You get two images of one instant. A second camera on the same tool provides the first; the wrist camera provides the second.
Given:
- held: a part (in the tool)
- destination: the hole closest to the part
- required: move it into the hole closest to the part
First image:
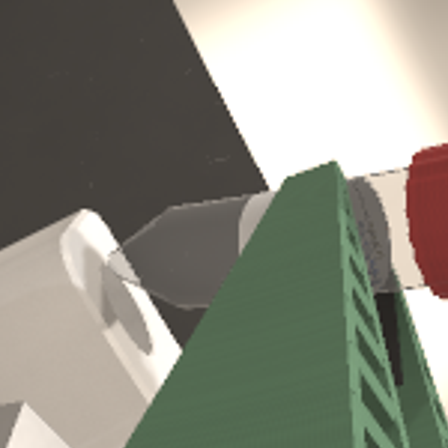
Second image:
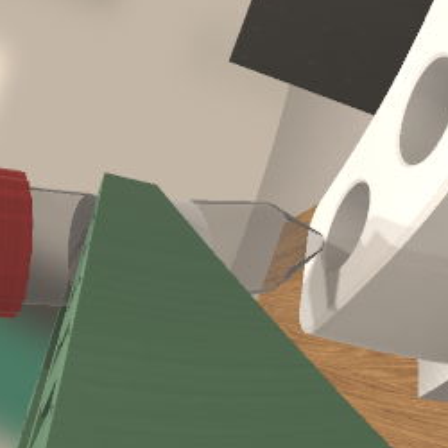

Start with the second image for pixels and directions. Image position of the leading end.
(316, 242)
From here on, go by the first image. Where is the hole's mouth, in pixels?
(128, 308)
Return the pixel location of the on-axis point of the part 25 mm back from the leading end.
(192, 256)
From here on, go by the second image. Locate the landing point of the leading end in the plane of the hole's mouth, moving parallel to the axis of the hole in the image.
(324, 245)
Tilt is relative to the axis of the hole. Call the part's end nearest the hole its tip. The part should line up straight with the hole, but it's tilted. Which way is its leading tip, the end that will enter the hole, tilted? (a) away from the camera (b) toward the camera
a
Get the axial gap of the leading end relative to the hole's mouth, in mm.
3
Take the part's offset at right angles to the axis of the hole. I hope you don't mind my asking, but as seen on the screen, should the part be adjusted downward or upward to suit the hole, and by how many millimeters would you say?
Upward, 7 mm
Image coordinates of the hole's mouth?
(344, 225)
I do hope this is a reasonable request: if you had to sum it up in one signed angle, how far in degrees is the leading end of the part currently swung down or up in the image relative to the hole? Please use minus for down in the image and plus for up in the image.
+15°
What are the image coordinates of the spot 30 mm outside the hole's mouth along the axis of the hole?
(246, 191)
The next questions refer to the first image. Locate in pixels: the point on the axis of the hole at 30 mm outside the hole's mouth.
(231, 257)
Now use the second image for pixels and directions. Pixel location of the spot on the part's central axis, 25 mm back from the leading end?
(252, 247)
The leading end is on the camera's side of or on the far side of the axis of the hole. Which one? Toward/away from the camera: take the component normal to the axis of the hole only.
far side
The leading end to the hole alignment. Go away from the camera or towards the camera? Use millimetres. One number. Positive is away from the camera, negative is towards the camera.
-9
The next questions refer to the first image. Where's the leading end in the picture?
(116, 263)
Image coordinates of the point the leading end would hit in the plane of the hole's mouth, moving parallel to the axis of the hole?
(106, 267)
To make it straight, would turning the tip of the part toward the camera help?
Yes
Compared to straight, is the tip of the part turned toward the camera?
No
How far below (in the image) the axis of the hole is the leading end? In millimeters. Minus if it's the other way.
-12
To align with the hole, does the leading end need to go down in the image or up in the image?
down
